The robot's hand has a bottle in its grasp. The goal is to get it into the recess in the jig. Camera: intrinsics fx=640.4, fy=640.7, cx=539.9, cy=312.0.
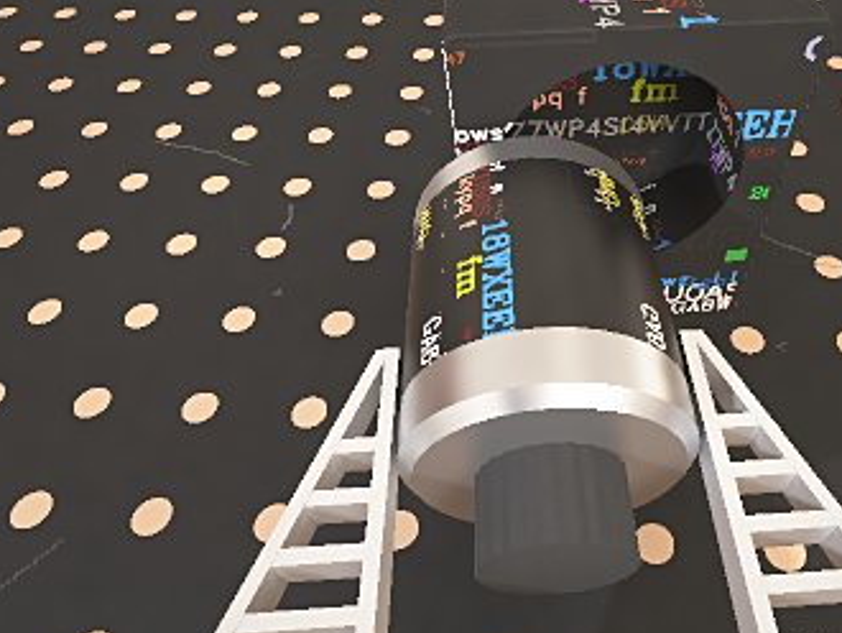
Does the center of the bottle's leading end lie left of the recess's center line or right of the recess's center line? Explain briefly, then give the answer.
Leading end at (529, 223), recess at (618, 177)
Gap along the axis ≈ 4.9 mm
Pushed straight in, it lands at (528, 205)
Its miss has a component of 93.5 px left
Scale that way ≈ 5.53 px/mm
Offset = 93.5 / 5.53 = 16.9 mm
Final answer: Left
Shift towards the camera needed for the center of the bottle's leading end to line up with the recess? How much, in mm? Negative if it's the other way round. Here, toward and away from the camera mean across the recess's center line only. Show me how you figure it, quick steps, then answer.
Leading end at (529, 223), recess at (618, 177)
Gap along the axis ≈ 4.9 mm
Pushed straight in, it lands at (528, 205)
Its miss has a component of 12.5 px farther from the camera
Scale that way ≈ 4.21 px/mm
Offset = 12.5 / 4.21 = 3.0 mm
Final answer: +3.0
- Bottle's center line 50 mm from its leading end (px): (551, 488)
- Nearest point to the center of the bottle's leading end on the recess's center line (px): (622, 195)
